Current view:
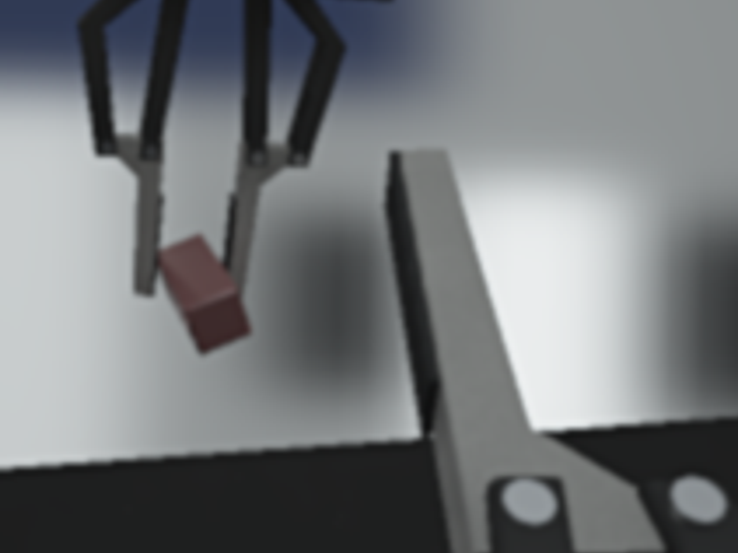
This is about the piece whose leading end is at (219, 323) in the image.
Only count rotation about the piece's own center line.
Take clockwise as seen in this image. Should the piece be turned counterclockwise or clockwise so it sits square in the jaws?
Clockwise

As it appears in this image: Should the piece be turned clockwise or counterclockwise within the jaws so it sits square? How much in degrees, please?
Clockwise, 23°

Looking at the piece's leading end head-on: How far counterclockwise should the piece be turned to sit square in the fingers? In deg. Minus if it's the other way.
-23

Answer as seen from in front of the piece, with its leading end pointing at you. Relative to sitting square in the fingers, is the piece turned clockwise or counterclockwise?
Counterclockwise
